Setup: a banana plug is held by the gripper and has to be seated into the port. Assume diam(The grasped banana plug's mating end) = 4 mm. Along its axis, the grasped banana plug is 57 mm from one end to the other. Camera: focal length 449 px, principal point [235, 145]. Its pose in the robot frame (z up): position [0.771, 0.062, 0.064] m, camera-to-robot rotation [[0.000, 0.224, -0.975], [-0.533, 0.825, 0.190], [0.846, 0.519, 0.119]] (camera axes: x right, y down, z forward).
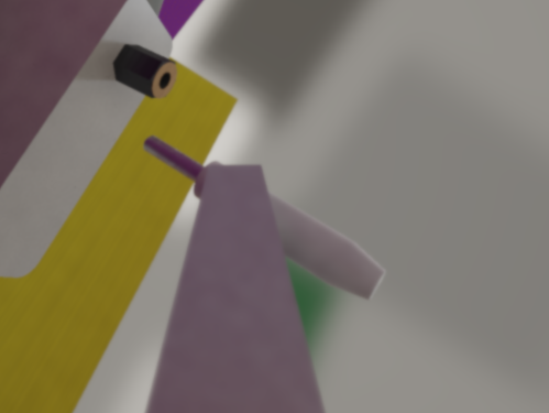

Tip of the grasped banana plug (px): [148, 142]
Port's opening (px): [164, 80]
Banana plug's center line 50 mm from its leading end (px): [342, 263]
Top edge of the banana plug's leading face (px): [151, 136]
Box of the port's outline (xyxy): [158, 71, 170, 89]
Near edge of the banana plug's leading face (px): [144, 140]
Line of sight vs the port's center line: 59 degrees
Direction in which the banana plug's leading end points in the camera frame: [-0.78, -0.44, 0.45]
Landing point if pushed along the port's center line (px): [130, 132]
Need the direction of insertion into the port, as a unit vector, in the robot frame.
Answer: [-0.43, 0.16, -0.89]
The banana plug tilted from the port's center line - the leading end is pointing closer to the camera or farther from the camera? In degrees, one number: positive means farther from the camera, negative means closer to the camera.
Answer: +7
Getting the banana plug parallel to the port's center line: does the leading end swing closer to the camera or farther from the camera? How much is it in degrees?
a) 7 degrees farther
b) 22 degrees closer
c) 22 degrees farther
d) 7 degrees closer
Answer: d
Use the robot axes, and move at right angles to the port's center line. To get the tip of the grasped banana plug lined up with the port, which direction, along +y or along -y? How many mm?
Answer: -y, 13.8 mm
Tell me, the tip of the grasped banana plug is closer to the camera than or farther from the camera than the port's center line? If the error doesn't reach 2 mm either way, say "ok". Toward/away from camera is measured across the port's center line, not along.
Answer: Closer
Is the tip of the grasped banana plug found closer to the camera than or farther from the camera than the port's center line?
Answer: Closer
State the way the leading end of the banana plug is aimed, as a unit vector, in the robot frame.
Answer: [-0.53, 0.14, -0.83]
